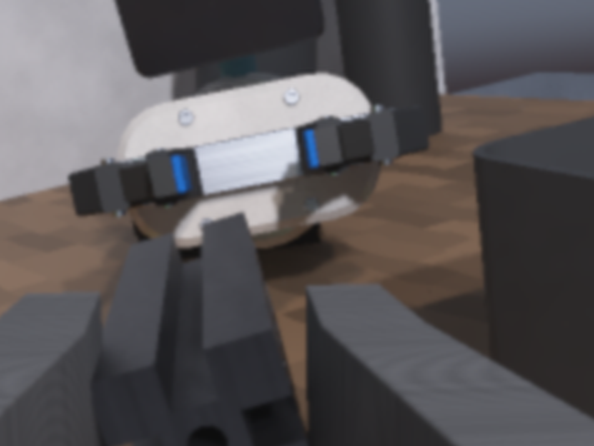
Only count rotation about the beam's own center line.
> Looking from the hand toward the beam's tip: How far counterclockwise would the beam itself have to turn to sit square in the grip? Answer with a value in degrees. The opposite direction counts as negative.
-15
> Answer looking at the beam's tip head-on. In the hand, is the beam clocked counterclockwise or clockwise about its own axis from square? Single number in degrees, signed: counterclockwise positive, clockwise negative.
-15
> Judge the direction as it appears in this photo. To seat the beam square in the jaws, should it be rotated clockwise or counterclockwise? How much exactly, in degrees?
15° clockwise
